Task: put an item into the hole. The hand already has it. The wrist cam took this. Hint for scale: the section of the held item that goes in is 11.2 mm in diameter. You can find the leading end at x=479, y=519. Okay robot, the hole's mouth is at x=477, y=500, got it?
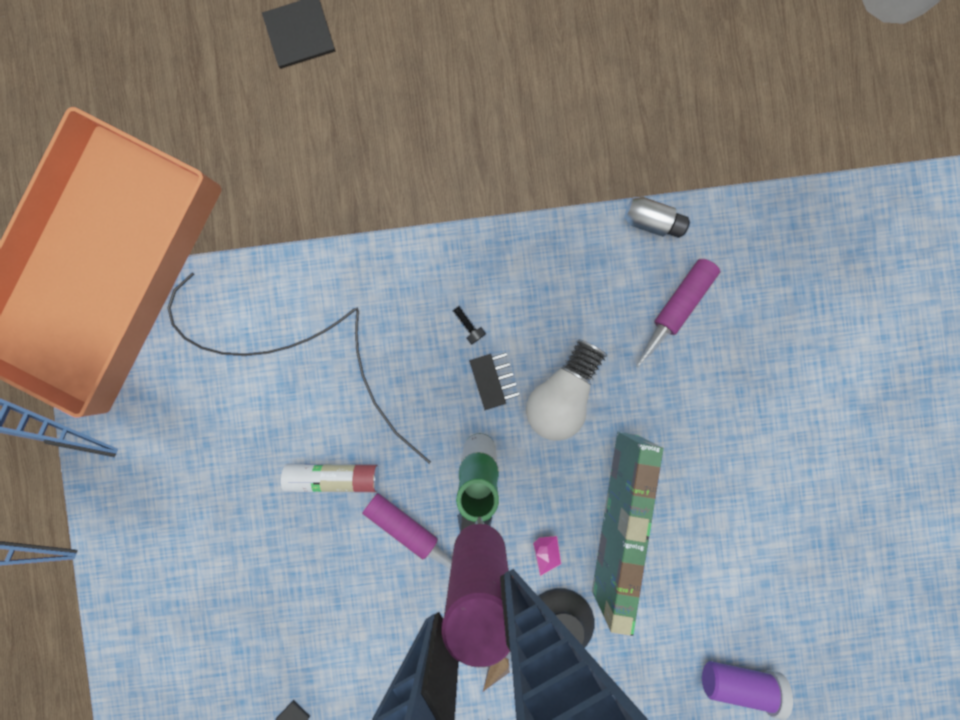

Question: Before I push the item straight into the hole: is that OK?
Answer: Yes. It's lined up and straight, so guide it straight in.

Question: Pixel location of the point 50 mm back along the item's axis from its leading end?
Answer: x=479, y=563

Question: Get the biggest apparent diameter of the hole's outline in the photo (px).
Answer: 34 px

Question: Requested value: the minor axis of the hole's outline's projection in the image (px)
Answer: 34 px

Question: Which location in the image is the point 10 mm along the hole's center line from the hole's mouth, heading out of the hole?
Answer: x=477, y=506

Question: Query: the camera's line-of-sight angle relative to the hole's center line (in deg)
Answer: 15°

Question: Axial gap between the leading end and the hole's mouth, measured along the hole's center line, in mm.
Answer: 31 mm

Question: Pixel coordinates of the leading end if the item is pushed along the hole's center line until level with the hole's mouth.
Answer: x=480, y=500
